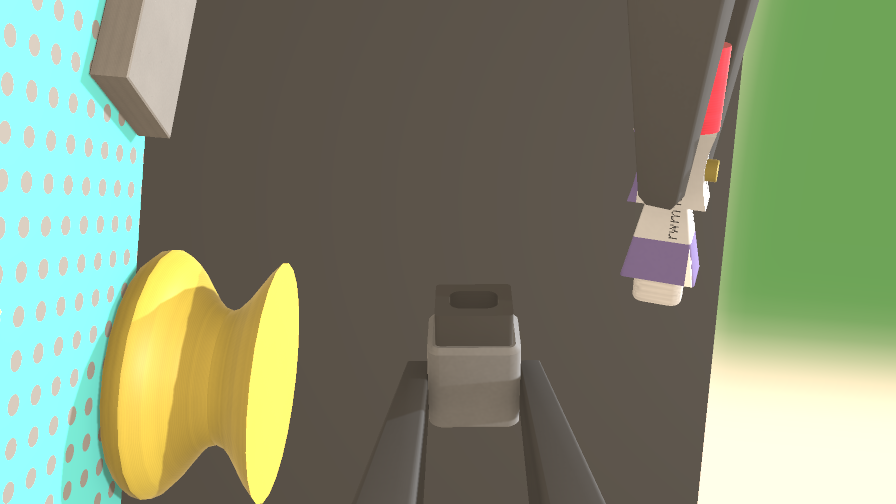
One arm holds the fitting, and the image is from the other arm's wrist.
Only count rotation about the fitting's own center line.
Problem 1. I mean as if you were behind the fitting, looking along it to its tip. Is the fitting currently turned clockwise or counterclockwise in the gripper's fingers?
counterclockwise
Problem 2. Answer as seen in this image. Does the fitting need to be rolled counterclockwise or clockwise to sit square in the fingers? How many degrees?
12 deg clockwise
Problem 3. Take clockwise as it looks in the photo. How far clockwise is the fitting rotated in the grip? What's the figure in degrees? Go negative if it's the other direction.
-12
